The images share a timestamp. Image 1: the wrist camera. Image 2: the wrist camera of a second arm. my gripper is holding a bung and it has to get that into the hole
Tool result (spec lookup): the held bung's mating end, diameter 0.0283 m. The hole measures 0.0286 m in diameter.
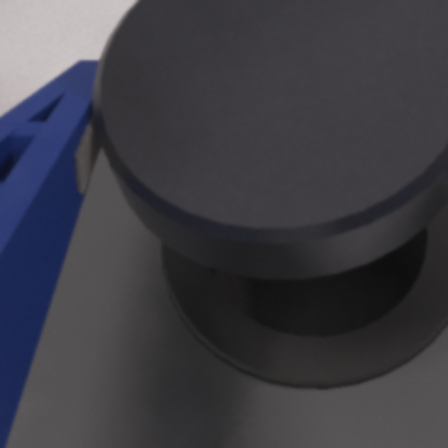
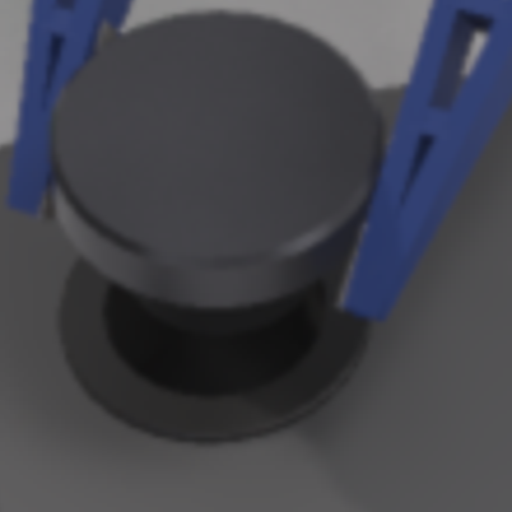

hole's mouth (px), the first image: [315, 231]
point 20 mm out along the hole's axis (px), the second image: [204, 205]
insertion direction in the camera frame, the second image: [0.06, 0.65, 0.76]
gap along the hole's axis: 10.7 mm
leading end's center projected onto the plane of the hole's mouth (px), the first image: [305, 233]
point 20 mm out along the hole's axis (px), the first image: [311, 144]
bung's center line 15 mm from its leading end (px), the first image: [291, 118]
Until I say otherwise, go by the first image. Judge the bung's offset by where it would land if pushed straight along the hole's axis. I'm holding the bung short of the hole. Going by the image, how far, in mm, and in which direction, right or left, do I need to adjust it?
1.3 mm, right
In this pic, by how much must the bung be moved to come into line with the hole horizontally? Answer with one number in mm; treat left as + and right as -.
-1.3 mm
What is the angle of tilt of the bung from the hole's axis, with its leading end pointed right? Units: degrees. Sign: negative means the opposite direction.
3
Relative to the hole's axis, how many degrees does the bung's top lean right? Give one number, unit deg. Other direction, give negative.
-3
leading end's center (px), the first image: [302, 190]
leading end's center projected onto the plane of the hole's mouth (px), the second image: [225, 306]
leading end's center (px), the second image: [220, 254]
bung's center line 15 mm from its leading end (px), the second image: [217, 179]
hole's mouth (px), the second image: [214, 305]
